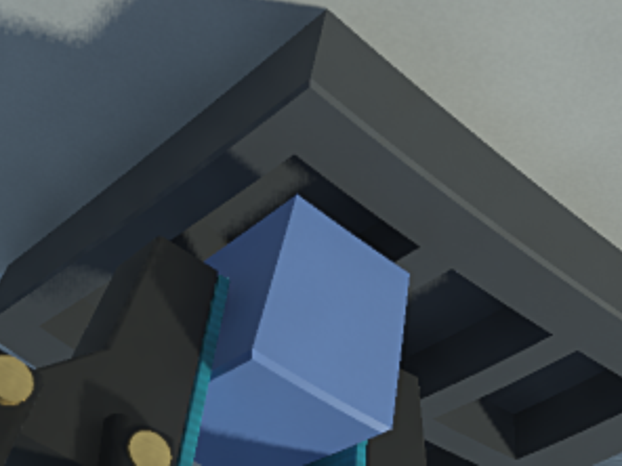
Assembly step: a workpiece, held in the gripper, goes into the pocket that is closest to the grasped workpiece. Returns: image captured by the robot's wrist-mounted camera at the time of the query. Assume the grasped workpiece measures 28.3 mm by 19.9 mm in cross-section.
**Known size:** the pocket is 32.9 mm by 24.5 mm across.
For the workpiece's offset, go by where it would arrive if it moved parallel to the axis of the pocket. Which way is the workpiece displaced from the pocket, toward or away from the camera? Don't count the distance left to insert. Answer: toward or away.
toward

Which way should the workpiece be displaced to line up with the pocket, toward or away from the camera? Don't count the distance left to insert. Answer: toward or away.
away

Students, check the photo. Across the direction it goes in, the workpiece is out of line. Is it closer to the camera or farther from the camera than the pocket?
Closer

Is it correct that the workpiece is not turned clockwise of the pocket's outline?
Yes

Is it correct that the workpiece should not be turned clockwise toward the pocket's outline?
No

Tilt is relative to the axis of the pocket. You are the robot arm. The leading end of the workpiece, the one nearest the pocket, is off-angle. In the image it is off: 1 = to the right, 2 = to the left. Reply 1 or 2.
1

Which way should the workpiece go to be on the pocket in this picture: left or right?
left

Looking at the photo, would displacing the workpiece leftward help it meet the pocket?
Yes
